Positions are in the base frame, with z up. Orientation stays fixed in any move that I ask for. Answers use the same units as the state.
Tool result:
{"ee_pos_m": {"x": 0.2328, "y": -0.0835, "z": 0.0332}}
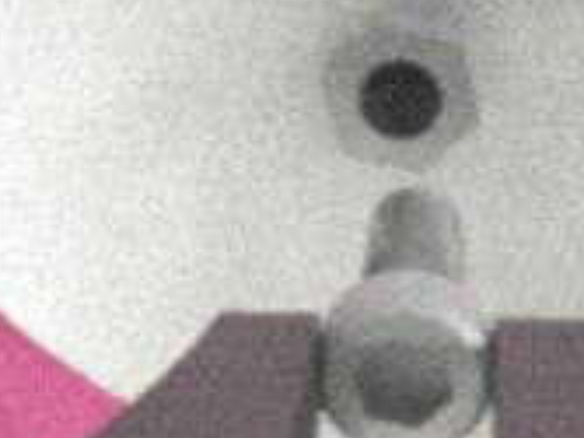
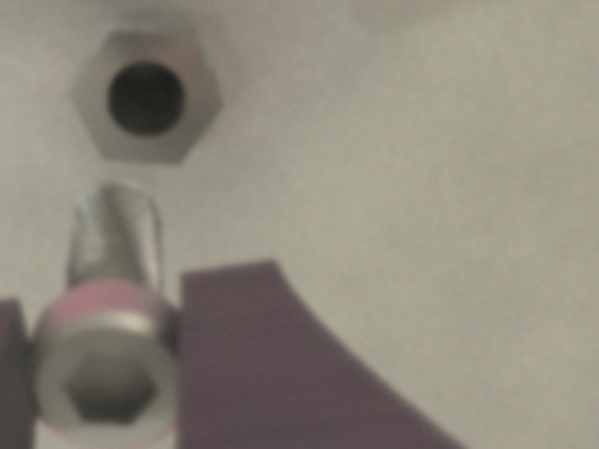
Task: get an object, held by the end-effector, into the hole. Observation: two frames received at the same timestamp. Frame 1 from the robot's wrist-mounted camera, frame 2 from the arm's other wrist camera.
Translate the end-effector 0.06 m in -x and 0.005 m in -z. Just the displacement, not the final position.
{"x": -0.0600, "y": 0.0000, "z": -0.0050}
